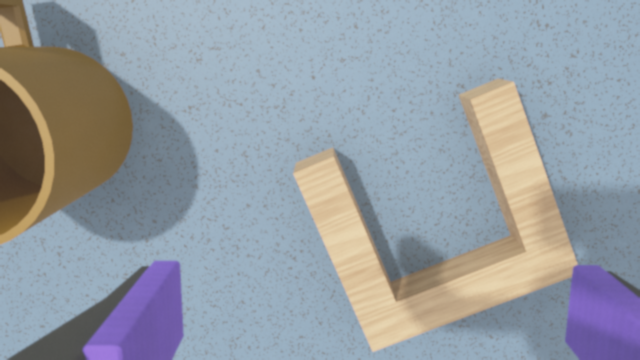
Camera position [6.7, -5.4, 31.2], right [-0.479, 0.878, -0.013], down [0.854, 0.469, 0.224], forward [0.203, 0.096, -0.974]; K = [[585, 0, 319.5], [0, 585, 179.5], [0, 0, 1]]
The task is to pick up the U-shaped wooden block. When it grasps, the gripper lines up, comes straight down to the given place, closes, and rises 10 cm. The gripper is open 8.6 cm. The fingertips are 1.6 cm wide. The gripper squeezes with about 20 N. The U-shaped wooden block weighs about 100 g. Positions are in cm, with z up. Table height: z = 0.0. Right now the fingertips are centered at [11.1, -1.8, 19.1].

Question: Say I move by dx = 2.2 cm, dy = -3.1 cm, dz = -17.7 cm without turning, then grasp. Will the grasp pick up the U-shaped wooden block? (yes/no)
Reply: no

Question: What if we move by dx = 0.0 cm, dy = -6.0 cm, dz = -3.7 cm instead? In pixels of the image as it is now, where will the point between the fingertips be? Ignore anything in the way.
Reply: [173, 145]
